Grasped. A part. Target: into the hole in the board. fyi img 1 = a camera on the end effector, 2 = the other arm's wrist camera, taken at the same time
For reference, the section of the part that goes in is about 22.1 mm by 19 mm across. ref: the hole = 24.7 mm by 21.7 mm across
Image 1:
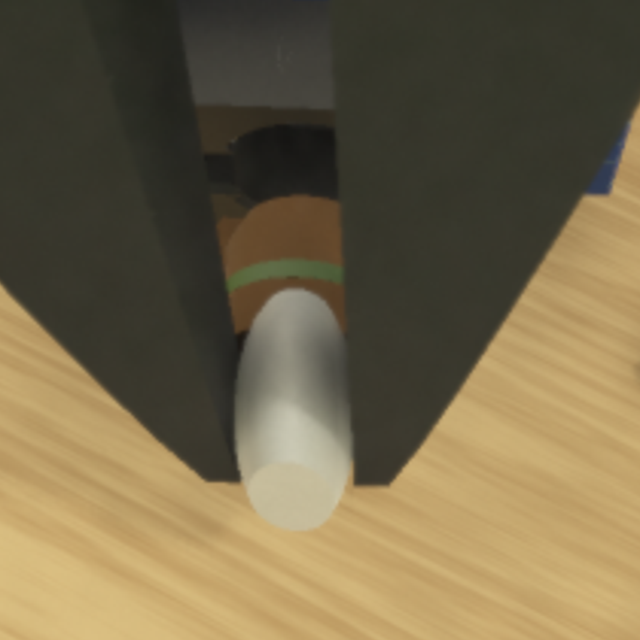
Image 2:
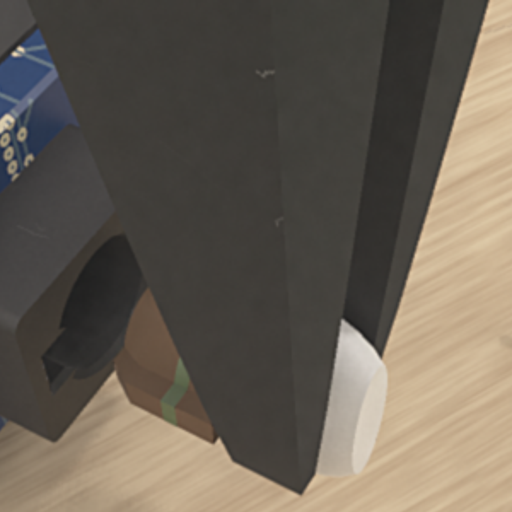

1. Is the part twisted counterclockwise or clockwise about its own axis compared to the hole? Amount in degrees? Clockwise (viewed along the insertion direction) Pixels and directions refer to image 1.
0.0°

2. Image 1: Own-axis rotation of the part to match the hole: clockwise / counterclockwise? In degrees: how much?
0.0°

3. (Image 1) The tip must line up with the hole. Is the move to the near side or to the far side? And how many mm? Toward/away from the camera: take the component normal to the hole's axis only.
far side, 2.1 mm

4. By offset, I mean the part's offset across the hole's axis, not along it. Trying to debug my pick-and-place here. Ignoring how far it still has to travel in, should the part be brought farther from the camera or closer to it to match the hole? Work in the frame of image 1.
Farther
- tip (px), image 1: [307, 228]
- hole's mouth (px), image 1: [310, 177]
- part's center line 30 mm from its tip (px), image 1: [294, 456]
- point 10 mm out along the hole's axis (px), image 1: [306, 247]
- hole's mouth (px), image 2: [106, 306]
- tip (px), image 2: [154, 320]
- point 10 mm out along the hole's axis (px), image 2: [163, 333]
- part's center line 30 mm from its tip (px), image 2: [336, 406]
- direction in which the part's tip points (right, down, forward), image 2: [-0.87, -0.43, 0.23]
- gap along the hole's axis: 8.6 mm
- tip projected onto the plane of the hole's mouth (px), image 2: [105, 296]
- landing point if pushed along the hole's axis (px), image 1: [310, 168]

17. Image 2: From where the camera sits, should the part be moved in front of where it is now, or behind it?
behind

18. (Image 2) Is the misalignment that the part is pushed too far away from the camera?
No
